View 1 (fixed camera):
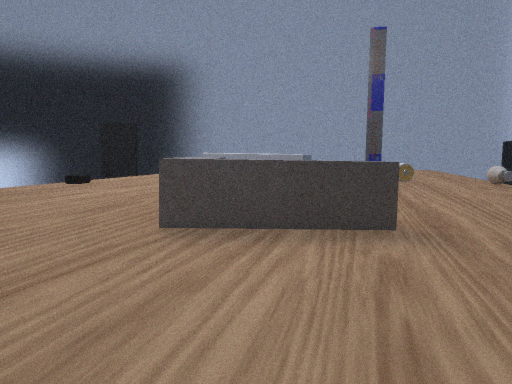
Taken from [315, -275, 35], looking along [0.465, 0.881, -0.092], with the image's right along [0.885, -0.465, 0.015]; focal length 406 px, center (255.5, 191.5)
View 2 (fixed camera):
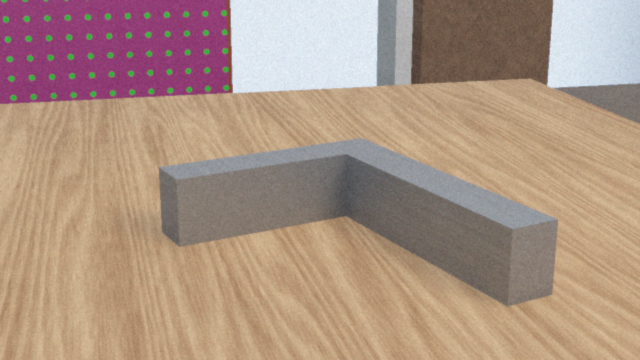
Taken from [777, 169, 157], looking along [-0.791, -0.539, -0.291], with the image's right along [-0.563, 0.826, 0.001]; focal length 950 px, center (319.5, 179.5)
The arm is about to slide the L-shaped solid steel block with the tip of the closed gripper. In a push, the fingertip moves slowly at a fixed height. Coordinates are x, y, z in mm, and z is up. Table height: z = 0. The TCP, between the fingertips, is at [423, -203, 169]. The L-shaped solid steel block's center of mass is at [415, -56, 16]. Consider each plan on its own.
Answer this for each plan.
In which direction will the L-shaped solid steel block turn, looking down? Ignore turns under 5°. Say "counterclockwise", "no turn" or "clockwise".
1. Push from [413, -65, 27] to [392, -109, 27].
no turn
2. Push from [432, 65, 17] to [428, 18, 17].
no turn
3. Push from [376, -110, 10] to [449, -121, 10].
counterclockwise
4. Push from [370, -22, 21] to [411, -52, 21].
no turn
